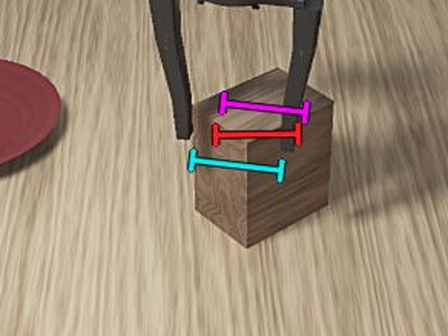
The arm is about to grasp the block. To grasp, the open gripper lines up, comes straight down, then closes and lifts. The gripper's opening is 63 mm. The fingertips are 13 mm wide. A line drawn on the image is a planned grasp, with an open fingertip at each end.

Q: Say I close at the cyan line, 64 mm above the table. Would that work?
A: No.
